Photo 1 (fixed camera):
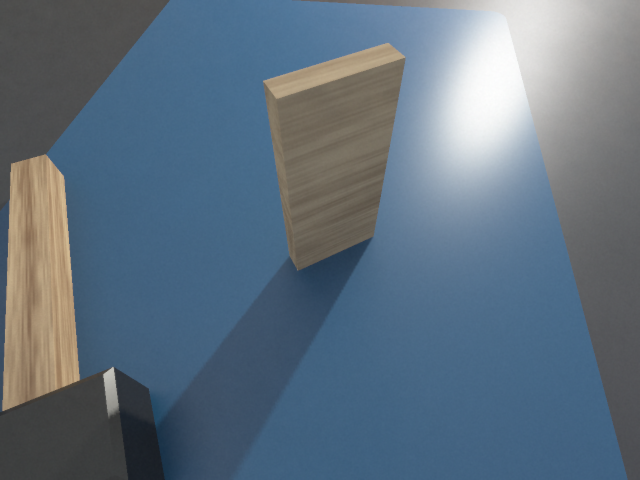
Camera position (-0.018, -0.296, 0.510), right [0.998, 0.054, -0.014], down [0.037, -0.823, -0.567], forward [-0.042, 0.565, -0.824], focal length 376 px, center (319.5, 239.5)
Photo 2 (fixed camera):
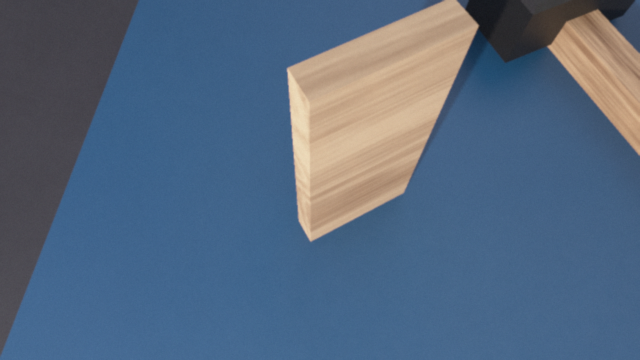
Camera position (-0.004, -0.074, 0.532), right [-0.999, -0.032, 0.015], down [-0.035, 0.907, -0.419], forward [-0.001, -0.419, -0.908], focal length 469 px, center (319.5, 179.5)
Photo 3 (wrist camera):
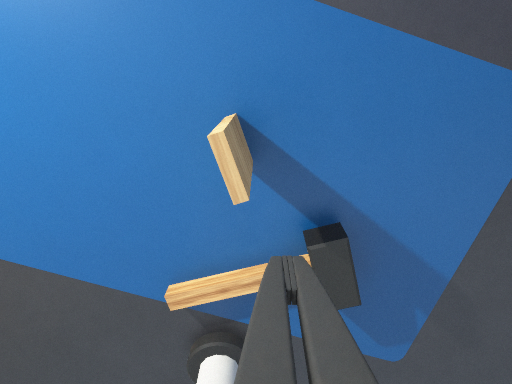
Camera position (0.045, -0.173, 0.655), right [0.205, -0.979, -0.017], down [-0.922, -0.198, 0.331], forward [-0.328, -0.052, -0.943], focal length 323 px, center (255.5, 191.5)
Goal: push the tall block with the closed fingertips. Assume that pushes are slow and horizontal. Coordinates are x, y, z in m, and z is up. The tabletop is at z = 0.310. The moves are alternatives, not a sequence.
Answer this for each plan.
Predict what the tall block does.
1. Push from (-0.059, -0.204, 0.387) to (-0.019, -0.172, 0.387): It starts to tip over.
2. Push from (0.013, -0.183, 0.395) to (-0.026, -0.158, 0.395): It starts to tip over.
